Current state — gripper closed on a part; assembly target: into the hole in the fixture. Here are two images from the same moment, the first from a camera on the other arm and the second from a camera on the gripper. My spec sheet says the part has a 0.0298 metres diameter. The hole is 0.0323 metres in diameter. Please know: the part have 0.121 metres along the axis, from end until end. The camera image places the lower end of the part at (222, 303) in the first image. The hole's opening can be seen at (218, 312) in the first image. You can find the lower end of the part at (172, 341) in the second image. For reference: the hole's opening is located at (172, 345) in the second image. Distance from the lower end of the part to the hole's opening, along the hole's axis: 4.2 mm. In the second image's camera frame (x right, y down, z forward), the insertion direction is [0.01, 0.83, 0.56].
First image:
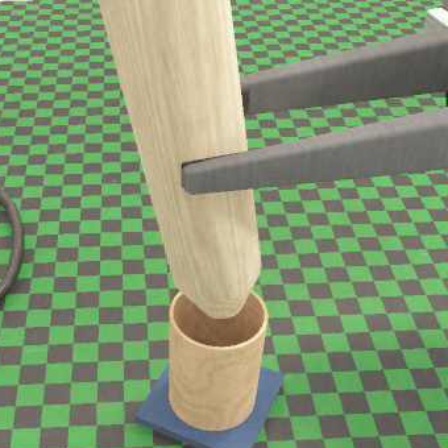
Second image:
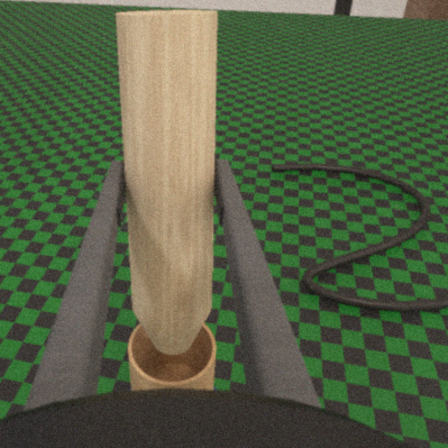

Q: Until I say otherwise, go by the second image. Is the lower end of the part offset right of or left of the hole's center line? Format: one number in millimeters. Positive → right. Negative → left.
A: 0.3
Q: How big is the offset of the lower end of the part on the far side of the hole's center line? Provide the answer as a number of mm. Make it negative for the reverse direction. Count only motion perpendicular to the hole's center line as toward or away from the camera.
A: -1.5
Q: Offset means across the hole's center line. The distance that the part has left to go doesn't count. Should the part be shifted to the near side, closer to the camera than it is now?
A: No
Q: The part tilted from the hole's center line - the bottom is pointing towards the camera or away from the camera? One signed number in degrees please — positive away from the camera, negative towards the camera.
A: -12
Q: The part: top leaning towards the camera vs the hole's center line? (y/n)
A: no
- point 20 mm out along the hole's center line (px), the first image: (222, 270)
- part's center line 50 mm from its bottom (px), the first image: (201, 192)
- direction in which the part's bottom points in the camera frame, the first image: [0.19, 0.64, 0.74]
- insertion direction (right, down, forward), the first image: [0.00, 0.70, 0.71]
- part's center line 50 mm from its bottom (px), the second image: (170, 227)
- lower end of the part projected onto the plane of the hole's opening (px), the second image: (172, 348)
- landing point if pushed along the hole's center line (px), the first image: (222, 311)
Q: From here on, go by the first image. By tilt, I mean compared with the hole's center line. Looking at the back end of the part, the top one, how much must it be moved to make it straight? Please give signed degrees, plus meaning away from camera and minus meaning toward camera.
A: +5°
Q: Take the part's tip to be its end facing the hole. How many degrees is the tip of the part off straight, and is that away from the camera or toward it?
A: 5°, away from the camera
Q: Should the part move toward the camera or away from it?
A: toward
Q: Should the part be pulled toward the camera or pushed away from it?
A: pulled
